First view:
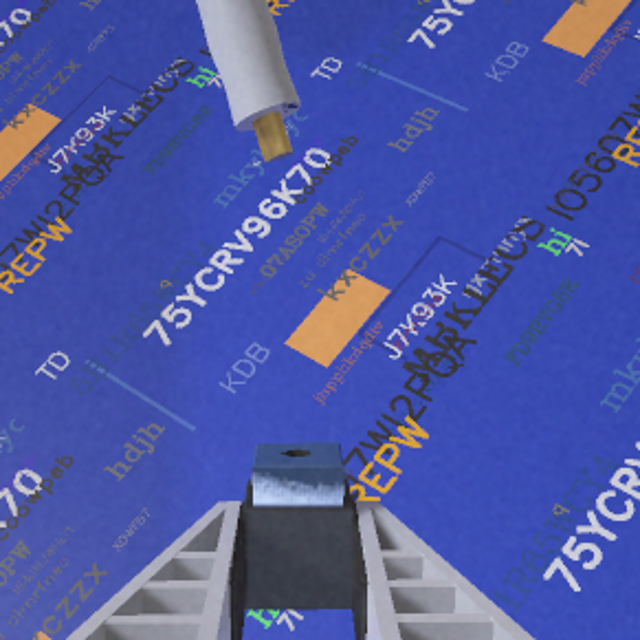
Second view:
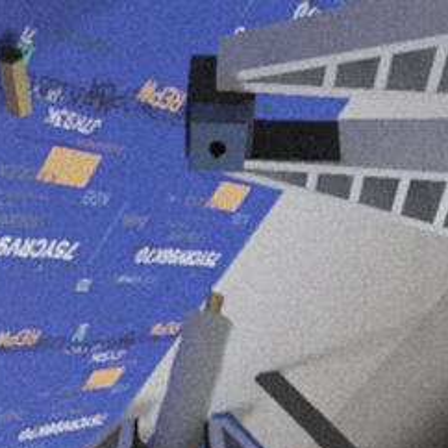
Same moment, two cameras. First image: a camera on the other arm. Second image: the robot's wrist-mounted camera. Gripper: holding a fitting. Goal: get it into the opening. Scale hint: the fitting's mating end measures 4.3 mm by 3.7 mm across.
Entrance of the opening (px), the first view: x=297, y=453
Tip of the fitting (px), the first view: x=281, y=156
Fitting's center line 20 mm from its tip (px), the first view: x=235, y=14
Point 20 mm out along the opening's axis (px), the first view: x=297, y=327
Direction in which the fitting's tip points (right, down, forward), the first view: [0.32, 0.93, 0.16]
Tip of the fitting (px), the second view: x=216, y=295
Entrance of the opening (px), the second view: x=217, y=148
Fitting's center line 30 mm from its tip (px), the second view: x=180, y=431
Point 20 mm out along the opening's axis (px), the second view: x=212, y=206
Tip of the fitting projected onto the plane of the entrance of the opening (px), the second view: x=226, y=156
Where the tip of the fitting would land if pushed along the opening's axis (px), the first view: x=284, y=457
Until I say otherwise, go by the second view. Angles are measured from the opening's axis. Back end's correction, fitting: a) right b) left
a
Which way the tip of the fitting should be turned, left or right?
It should be turned to the left.
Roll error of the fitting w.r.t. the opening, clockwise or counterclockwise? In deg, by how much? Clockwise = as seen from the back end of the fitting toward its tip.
0°
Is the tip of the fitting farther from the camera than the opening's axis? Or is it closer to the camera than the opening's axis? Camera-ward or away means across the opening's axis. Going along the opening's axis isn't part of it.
Farther
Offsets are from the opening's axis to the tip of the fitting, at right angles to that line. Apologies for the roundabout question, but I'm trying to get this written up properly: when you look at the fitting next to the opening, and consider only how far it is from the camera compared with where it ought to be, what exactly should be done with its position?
Move it closer to the camera
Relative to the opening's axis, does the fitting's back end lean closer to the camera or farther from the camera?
Farther
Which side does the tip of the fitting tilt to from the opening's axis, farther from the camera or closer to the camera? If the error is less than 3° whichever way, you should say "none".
Closer
